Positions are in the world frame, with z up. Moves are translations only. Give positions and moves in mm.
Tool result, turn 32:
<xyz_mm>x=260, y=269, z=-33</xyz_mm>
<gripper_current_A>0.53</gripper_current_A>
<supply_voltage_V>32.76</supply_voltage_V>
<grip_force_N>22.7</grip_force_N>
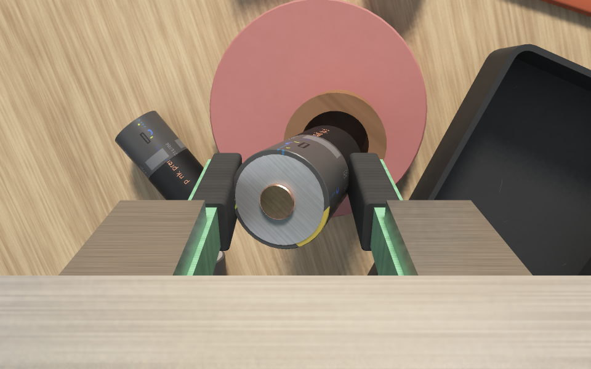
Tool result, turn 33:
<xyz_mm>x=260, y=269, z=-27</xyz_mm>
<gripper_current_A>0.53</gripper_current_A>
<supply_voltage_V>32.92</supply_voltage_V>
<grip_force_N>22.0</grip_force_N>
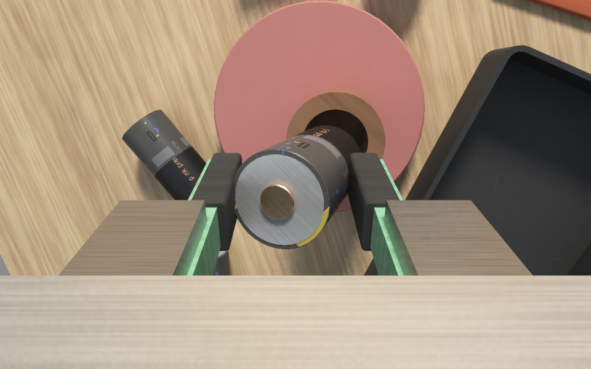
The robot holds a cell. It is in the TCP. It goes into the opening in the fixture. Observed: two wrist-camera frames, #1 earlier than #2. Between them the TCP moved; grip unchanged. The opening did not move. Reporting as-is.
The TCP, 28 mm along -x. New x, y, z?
x=232, y=269, z=-27
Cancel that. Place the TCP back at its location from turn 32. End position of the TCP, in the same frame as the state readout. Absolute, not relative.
x=260, y=269, z=-33
